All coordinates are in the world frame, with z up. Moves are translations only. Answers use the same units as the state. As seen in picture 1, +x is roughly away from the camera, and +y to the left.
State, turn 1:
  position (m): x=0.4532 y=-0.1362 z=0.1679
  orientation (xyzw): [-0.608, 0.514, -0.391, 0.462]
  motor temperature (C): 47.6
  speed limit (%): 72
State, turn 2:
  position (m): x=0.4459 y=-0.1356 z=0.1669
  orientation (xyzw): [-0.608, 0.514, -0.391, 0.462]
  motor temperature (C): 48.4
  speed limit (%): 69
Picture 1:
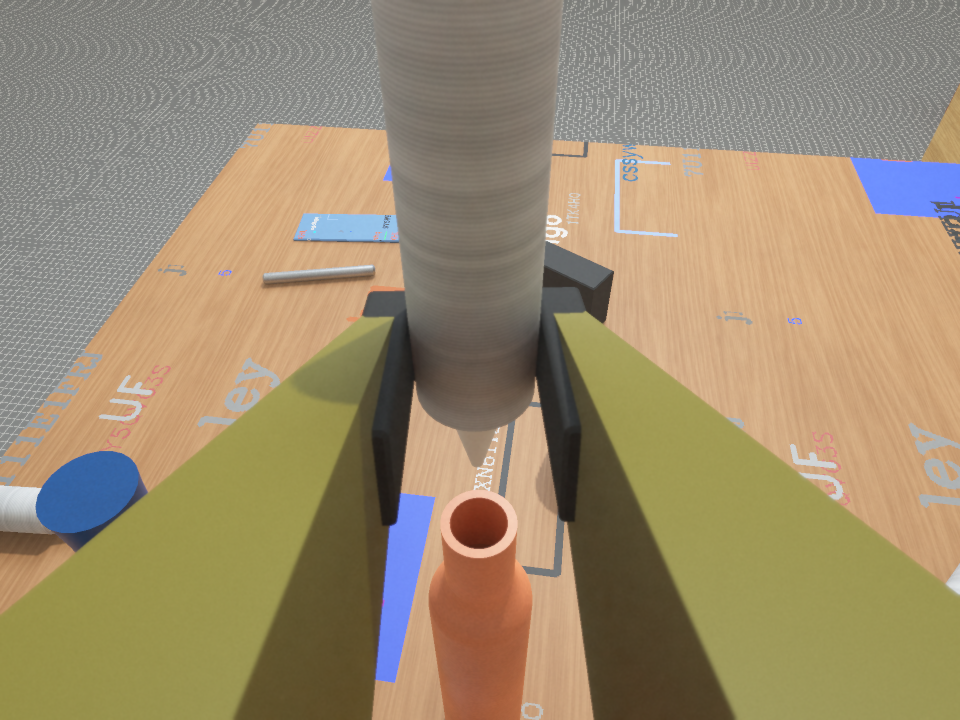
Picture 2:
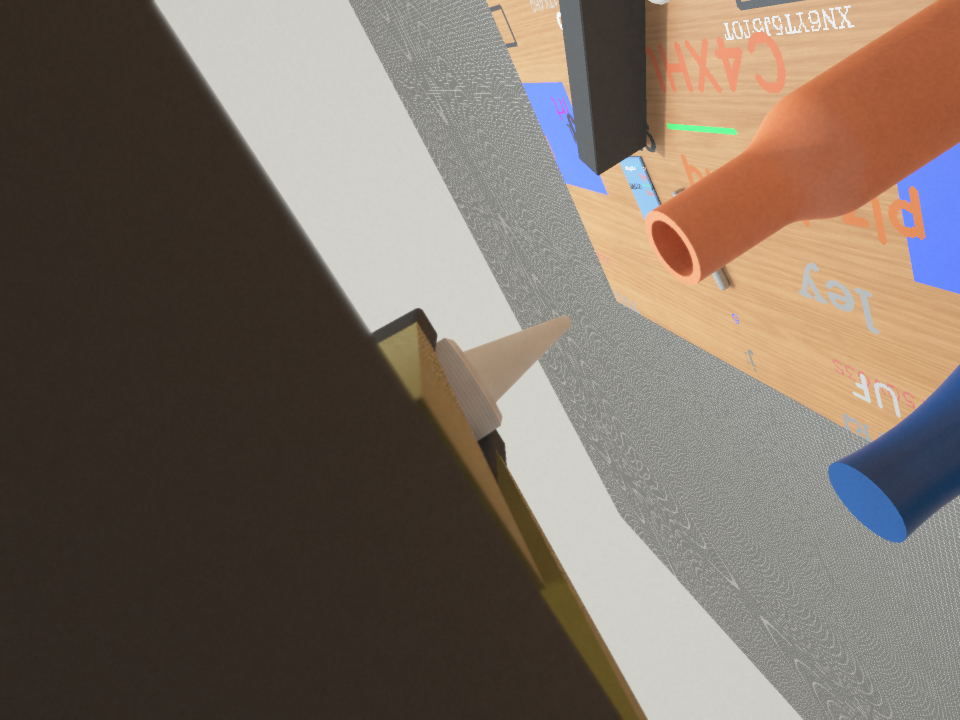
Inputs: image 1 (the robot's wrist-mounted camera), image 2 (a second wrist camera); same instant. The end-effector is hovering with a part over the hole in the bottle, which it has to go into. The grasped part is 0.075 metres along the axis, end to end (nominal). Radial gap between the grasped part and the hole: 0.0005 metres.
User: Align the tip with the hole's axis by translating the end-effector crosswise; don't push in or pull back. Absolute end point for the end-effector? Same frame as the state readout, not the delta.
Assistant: x=0.4477 y=-0.1354 z=0.1669
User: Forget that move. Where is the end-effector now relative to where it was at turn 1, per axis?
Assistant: x=-0.0073 y=0.0006 z=-0.0010
